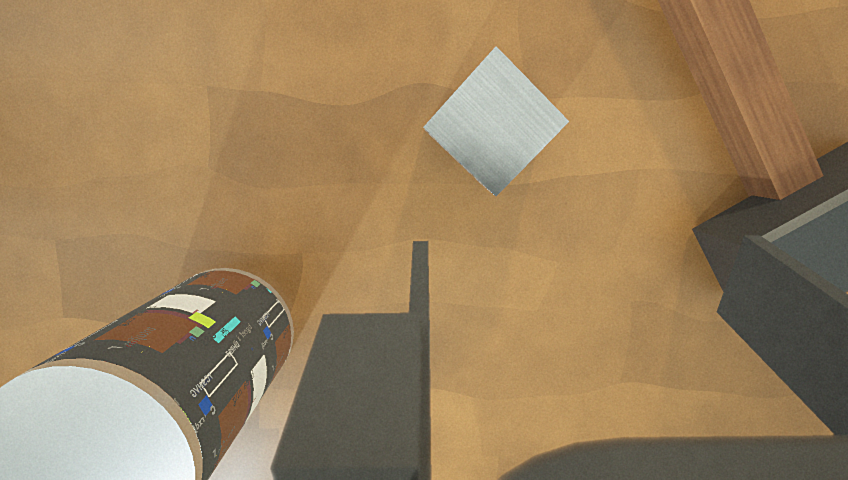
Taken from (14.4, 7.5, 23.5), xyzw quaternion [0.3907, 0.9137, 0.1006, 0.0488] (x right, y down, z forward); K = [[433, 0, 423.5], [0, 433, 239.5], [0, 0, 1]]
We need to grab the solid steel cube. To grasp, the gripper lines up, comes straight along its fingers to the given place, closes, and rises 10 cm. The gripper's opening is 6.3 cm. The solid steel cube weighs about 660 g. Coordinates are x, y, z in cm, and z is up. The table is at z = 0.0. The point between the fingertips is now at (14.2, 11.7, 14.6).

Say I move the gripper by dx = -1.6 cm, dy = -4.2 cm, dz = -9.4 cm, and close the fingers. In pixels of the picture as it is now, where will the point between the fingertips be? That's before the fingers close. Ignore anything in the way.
(458, 108)

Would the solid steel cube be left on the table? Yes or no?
Yes

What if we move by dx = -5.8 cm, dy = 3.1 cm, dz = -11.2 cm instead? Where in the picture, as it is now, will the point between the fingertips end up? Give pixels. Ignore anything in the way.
(636, 158)

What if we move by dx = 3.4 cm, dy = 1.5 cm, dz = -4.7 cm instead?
(483, 331)
